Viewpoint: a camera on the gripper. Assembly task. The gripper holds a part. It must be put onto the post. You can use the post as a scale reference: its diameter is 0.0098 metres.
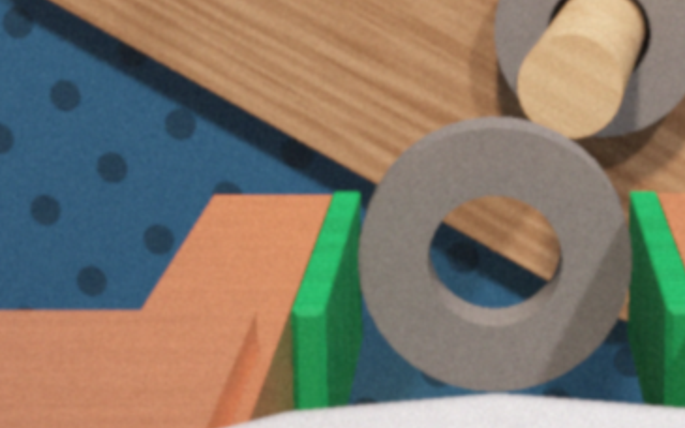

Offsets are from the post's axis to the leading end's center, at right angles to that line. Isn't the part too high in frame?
No

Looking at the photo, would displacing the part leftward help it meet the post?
No

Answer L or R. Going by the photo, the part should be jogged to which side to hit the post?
R

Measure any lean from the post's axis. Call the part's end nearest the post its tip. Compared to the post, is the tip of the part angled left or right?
Left.

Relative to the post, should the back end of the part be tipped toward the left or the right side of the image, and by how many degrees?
Toward the left side, 8 degrees

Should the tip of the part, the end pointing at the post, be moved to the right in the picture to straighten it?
Yes
